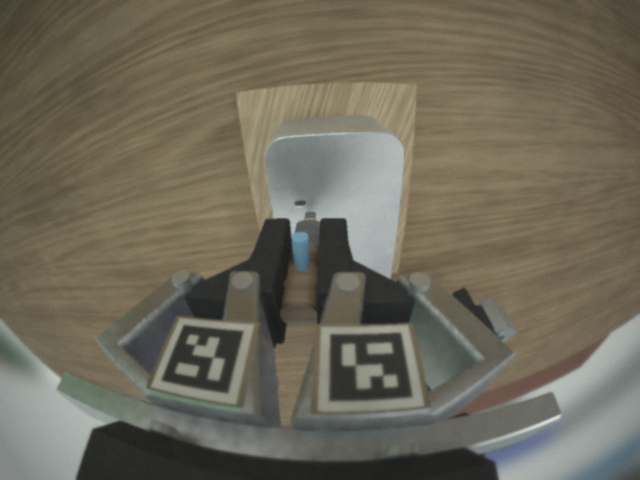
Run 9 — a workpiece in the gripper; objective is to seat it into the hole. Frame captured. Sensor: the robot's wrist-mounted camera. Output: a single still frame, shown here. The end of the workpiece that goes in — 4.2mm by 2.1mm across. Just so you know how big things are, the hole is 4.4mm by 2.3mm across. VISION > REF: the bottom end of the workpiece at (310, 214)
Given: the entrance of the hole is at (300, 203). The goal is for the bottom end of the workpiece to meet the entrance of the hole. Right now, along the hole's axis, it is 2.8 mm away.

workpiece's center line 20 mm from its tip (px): (306, 246)
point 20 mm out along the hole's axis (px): (298, 233)
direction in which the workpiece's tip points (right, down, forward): [0.03, -0.58, 0.82]
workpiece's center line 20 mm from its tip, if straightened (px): (310, 246)
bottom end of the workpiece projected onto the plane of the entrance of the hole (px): (310, 210)
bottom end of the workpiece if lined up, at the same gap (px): (299, 207)
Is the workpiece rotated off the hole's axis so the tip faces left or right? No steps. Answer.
right
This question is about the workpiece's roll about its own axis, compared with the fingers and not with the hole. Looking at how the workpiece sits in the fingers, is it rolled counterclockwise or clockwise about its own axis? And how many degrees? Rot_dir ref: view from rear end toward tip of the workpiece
0 degrees
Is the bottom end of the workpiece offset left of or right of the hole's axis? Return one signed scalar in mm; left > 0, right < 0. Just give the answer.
-4
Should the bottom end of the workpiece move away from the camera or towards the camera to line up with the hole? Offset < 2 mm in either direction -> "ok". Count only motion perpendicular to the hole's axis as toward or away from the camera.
towards
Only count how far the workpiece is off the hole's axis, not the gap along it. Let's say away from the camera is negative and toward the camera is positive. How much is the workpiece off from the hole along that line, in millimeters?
-3 mm
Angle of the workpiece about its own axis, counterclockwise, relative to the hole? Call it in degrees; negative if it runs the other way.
-2
